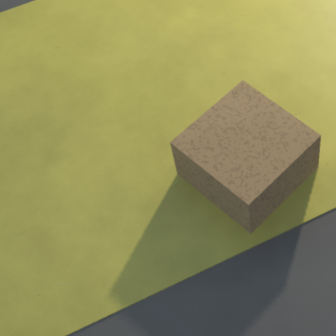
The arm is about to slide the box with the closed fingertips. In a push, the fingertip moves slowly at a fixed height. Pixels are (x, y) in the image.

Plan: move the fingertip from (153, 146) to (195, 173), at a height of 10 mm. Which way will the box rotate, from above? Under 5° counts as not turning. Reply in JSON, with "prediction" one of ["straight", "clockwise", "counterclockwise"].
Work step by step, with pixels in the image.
In the image, it goes mostly right.
The center of mass is at (246, 155). Projected to the push's height, it's at (247, 162).
The push's line passes below the center of mass.
Pushing right, below the center of mass, turns it counterclockwise.
Answer: {"prediction": "counterclockwise"}
